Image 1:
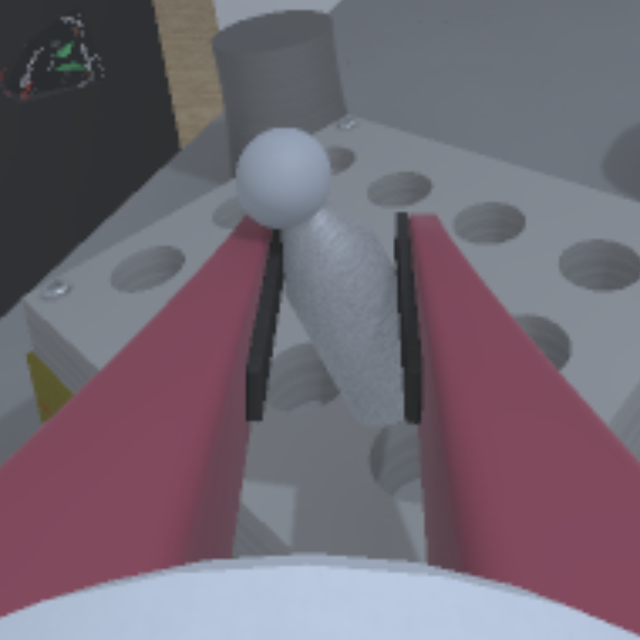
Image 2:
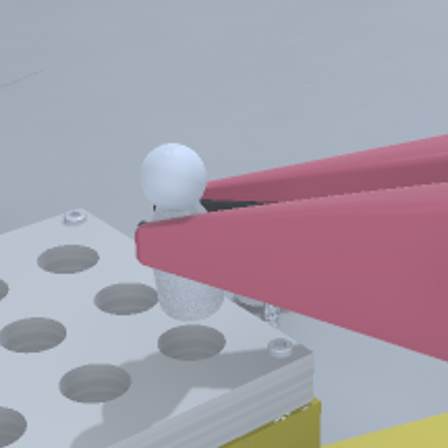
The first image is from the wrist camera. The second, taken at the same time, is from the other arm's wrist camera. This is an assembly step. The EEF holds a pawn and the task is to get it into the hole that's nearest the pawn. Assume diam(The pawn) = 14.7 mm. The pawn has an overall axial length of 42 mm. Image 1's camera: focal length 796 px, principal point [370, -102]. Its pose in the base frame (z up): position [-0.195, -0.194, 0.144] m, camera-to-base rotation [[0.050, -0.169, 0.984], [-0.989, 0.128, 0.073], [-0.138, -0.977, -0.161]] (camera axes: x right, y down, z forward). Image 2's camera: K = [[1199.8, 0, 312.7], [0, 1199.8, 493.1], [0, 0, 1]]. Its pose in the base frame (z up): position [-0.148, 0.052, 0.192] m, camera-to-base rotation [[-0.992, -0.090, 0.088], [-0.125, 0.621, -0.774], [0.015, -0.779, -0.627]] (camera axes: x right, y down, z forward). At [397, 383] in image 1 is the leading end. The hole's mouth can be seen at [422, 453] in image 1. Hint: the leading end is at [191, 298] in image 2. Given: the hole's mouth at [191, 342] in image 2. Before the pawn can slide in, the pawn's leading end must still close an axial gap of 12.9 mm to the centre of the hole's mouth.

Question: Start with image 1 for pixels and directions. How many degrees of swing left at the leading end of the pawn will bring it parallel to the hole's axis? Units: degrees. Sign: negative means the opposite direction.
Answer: +18

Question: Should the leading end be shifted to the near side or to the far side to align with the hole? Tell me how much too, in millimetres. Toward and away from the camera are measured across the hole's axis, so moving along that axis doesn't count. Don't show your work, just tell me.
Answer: Far side, 0.8 mm

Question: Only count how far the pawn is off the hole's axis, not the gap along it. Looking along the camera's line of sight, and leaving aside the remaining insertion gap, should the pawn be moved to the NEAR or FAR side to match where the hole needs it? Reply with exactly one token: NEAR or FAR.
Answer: FAR
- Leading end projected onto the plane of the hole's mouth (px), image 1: [409, 461]
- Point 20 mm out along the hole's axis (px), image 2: [187, 265]

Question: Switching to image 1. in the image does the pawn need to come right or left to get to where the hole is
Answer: right

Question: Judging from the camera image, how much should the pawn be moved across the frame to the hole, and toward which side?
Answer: 2.2 mm toward the right
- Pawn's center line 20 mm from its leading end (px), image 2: [181, 233]
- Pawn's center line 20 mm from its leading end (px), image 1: [334, 269]
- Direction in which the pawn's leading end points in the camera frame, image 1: [0.45, 0.88, 0.14]
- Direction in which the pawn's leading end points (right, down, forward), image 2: [0.02, 0.54, 0.84]
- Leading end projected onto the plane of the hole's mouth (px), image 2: [194, 347]
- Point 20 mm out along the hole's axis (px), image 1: [404, 332]

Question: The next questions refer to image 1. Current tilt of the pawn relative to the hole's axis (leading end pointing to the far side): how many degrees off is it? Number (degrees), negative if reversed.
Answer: -2

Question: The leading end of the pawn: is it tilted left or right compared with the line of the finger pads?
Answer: Right
